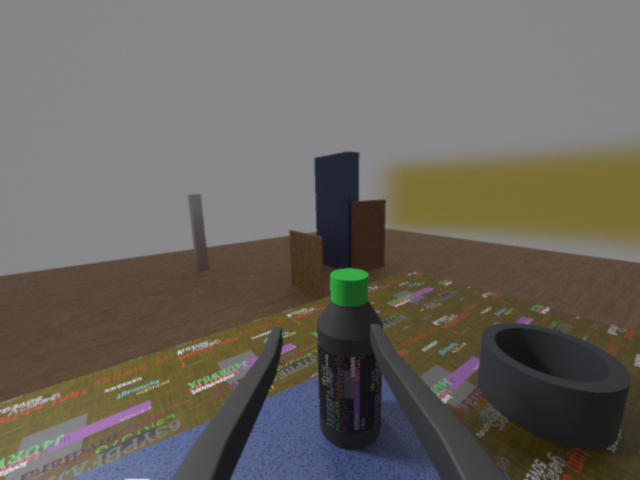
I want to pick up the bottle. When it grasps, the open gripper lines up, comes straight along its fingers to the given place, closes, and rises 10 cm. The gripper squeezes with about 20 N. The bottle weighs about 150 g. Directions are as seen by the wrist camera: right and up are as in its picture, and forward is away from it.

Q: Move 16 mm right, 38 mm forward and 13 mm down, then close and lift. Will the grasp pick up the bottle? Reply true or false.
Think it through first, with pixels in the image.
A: Open fingertips: (312, 334) and (382, 332)
Their height above the table: 92 mm
Way in: clear.
The fingers overlap it by 7 mm from their tips.
They meet a corner or a slope.
That's too steep for friction to hold.
Answer: false
